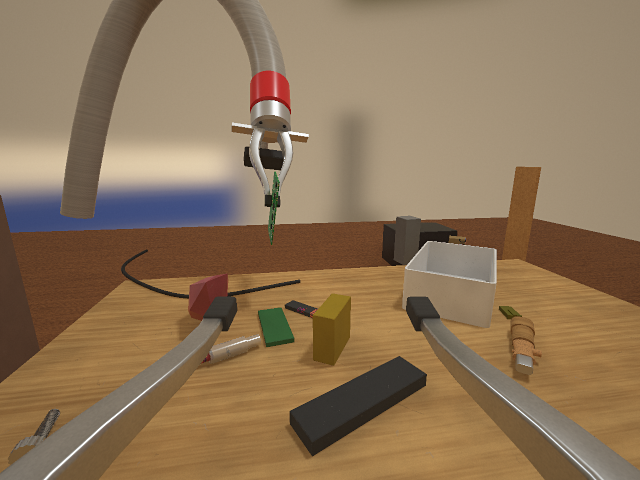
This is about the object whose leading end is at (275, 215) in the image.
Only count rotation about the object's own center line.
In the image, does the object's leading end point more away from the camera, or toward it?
toward
